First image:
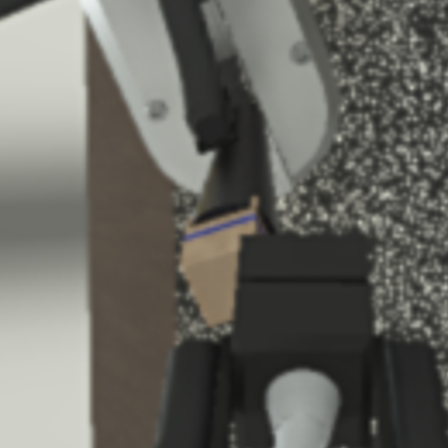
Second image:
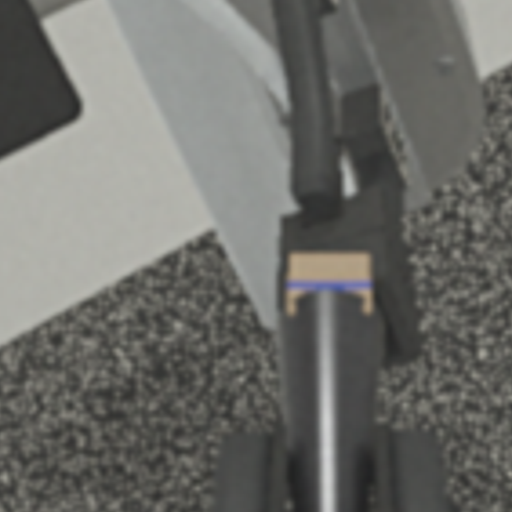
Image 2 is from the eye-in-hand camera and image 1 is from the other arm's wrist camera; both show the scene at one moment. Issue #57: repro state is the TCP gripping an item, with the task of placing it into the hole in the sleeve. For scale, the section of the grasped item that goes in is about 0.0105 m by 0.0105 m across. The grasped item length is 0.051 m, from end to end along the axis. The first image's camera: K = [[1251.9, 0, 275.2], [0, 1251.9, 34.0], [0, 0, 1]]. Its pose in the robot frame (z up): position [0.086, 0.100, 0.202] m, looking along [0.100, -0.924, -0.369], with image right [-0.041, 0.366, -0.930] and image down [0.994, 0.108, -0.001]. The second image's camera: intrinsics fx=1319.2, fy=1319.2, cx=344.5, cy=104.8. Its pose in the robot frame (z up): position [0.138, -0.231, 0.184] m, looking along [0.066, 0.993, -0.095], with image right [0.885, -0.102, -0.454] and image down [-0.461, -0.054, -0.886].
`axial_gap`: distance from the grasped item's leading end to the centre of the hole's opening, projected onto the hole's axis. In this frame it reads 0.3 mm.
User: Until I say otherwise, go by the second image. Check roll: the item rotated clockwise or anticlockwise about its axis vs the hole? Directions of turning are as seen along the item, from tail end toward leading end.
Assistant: Clockwise
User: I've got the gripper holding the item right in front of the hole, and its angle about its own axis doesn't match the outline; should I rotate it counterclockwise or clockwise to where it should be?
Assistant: Rotate it 20° counterclockwise.
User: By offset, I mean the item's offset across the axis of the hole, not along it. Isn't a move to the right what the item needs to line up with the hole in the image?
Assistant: Yes
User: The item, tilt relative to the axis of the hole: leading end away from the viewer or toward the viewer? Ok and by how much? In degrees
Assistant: 0°
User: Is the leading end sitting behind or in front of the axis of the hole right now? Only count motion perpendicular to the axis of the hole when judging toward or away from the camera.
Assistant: In front
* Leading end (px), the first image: [230, 286]
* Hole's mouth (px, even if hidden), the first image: [302, 285]
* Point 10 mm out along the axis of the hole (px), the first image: [302, 246]
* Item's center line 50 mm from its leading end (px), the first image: [246, 124]
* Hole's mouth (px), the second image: [350, 335]
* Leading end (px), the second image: [329, 284]
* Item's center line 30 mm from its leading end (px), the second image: [330, 441]
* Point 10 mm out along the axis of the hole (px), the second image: [351, 383]
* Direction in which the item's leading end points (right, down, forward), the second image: [-0.01, -0.49, 0.87]
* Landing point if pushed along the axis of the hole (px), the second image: [329, 282]
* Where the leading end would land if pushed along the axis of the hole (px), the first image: [230, 288]
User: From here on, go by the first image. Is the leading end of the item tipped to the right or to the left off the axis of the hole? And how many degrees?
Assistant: 0°
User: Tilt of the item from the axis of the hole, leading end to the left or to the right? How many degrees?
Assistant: 0°
